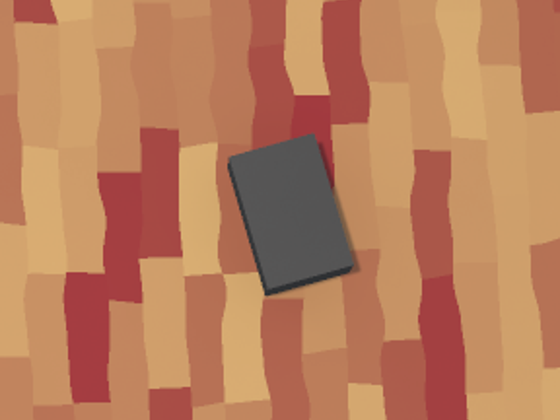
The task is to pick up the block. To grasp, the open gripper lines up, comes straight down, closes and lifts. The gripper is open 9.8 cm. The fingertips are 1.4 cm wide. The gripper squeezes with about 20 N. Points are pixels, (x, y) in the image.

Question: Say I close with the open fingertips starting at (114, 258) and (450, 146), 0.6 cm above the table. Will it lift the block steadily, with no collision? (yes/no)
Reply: yes
